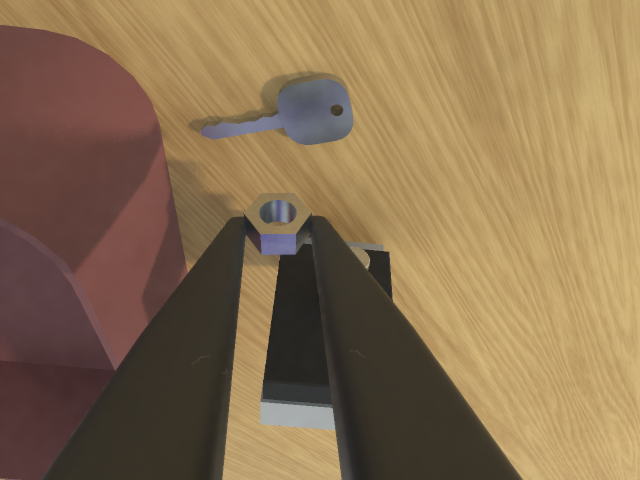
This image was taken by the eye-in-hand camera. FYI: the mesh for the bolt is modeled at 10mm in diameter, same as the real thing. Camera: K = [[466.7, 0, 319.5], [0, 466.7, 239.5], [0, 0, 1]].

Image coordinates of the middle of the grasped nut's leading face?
(278, 234)
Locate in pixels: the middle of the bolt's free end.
(354, 258)
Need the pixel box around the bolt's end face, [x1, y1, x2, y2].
[338, 246, 369, 270]
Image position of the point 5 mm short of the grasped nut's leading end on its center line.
(278, 221)
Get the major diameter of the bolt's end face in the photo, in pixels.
32 px
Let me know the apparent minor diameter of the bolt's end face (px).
24 px
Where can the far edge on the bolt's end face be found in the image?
(354, 246)
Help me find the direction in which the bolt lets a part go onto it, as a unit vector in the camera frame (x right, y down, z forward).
[-0.09, 0.66, 0.74]
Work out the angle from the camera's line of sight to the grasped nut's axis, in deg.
43°
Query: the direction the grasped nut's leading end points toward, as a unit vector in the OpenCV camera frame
[-0.05, 0.68, 0.73]
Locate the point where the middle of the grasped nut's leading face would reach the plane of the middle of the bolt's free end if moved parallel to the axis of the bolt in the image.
(277, 250)
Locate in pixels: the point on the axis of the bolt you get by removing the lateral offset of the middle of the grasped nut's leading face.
(357, 242)
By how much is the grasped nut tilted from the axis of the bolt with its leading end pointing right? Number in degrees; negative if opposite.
2
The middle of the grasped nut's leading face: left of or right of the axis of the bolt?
Left
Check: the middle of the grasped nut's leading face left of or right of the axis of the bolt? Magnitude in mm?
Left, 22.8 mm
